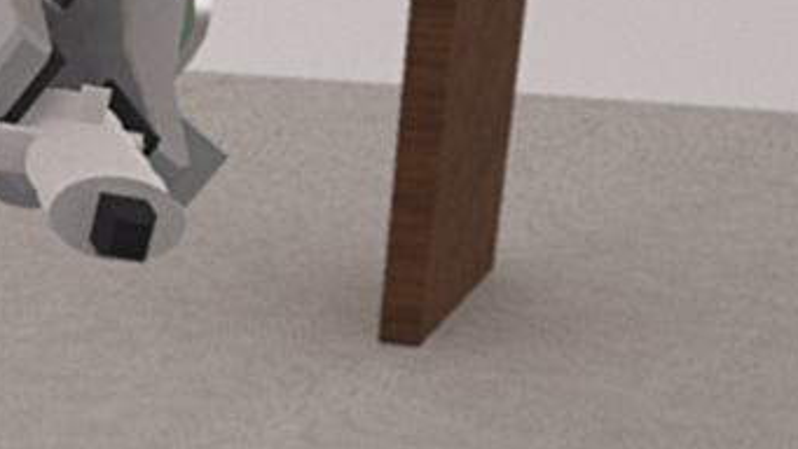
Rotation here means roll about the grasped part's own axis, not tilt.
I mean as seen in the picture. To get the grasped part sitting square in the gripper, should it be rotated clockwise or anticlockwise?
Clockwise

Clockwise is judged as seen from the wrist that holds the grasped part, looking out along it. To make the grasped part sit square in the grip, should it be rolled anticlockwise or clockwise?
Anticlockwise

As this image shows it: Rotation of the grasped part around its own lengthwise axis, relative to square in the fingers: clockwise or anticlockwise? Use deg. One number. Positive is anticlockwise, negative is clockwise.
28
